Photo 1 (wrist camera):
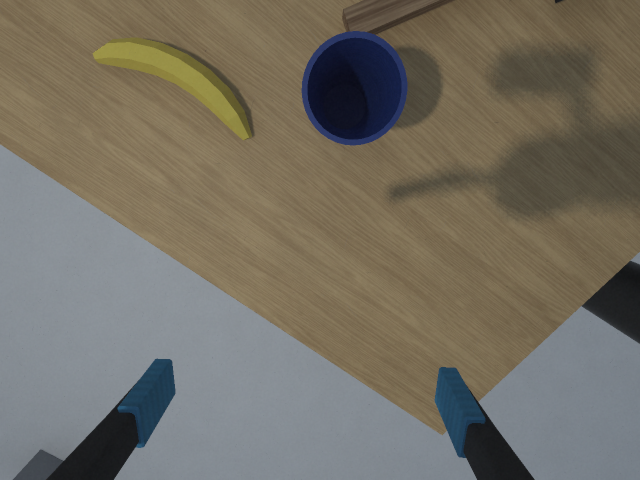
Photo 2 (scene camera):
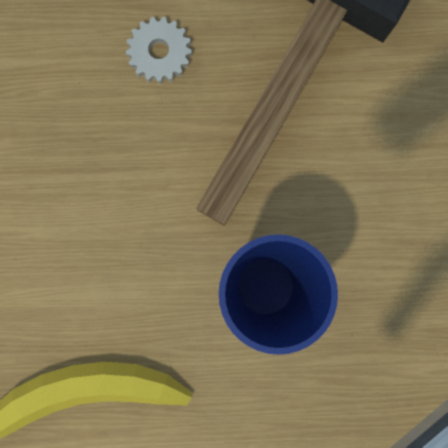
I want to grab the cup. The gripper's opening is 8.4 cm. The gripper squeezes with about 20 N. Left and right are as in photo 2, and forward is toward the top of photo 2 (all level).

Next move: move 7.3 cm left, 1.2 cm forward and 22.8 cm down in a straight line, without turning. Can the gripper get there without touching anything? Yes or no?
Yes
